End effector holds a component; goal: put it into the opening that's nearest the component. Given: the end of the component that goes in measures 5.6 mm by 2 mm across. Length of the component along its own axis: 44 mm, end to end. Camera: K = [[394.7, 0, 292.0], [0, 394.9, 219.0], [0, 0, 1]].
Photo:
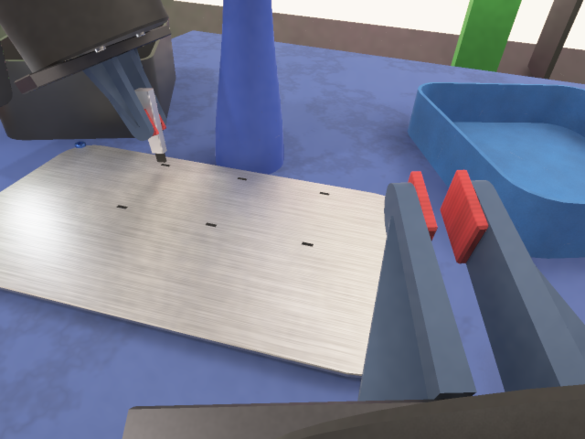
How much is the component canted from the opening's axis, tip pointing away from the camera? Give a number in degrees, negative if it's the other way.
-5
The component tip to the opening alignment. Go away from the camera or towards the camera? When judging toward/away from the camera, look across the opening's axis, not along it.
Away
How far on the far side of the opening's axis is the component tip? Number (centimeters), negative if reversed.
-0.36
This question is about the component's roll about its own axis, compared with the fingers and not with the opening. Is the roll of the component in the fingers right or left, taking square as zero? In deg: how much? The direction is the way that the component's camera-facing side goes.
Unclear from this view: probably between 16° left and 34° right. A closer look or another angle would help.
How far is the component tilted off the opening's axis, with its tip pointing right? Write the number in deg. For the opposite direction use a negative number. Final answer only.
5
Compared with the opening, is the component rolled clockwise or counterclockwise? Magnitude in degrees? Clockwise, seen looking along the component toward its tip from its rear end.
Unclear from this view: somewhere between 14° clockwise and 35° counterclockwise. I'd look again from closer, or from another side.
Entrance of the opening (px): (165, 165)
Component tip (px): (162, 161)
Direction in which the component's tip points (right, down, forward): [0.05, 0.82, 0.56]
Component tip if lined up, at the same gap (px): (164, 158)
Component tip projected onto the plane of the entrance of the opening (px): (163, 168)
